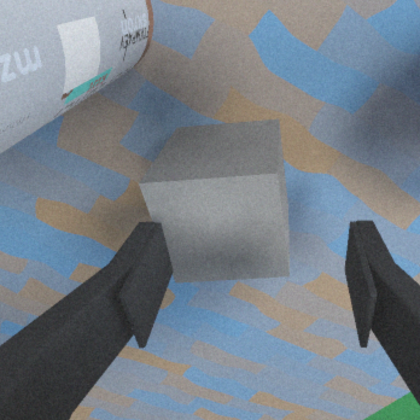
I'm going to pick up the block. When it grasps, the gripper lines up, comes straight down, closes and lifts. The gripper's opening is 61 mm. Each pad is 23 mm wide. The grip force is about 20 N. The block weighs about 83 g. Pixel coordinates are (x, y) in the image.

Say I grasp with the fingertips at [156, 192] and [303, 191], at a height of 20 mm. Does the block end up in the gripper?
Yes.
